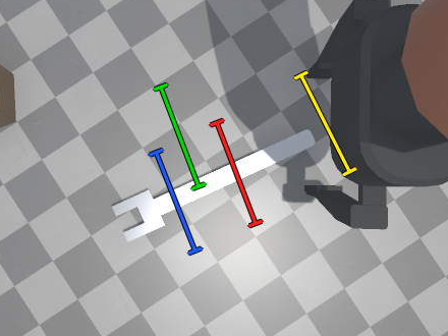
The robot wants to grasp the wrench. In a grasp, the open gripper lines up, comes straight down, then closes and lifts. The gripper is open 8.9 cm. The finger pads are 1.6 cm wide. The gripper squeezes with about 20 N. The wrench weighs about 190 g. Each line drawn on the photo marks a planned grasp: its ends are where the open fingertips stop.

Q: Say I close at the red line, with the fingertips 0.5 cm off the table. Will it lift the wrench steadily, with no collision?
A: Yes
